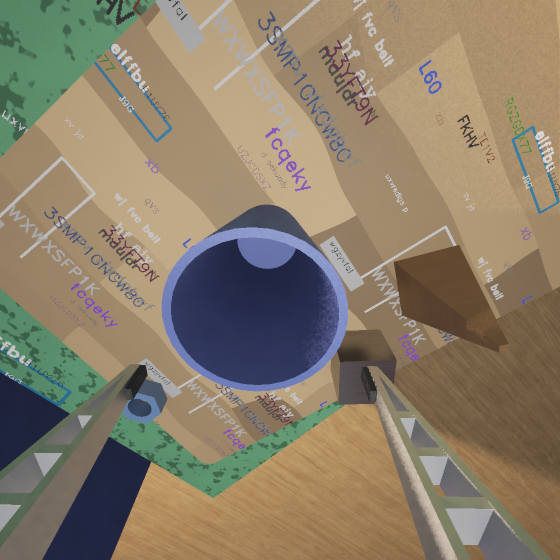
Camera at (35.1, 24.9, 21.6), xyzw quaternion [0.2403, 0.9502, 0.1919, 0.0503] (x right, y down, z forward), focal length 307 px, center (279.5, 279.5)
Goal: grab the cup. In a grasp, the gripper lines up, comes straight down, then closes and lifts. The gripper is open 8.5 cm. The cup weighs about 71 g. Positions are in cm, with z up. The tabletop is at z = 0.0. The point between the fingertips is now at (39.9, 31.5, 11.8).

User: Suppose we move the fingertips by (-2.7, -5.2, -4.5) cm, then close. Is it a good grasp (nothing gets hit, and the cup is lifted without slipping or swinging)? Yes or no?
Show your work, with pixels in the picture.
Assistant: Open fingertips: (162, 200) and (348, 202)
Their height above the table: 7.3 cm
Way in: clear.
The fingers overlap it by 4.1 cm from their tips.
They meet a corner or a slope.
That's too steep for friction to hold.
Answer: No

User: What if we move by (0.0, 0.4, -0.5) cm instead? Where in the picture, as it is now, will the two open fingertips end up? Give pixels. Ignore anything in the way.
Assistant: (157, 368) and (361, 369)

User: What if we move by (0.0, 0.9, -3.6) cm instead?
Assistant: (186, 336) and (350, 337)

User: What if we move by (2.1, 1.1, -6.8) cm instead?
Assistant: (175, 324) and (311, 325)

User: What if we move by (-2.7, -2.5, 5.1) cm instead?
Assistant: (74, 397) and (501, 400)

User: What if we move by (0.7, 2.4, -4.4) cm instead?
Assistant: (195, 352) and (346, 354)

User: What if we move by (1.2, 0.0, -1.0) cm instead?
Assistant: (134, 365) and (329, 367)

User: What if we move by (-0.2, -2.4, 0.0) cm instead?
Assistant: (112, 321) and (341, 323)
